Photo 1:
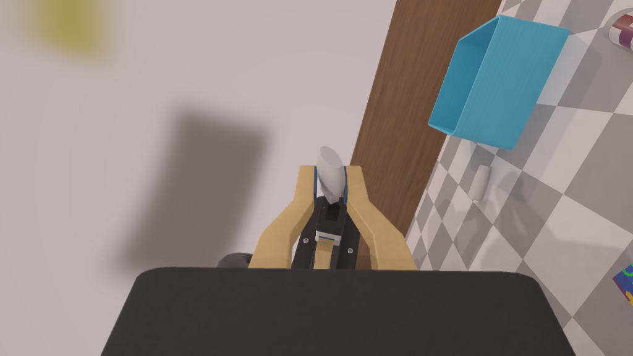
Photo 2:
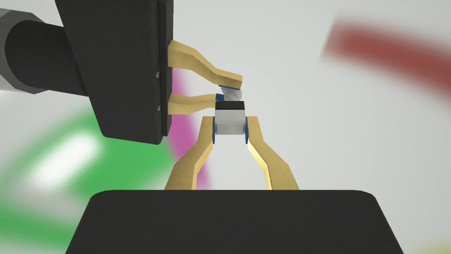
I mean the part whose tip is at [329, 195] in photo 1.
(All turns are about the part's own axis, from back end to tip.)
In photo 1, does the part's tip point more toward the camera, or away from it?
Away
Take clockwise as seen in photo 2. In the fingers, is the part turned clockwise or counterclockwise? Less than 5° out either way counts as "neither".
Clockwise
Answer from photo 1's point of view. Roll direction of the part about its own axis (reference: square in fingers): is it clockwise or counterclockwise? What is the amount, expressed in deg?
Counterclockwise, 27°
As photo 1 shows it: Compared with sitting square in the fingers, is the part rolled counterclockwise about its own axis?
Yes
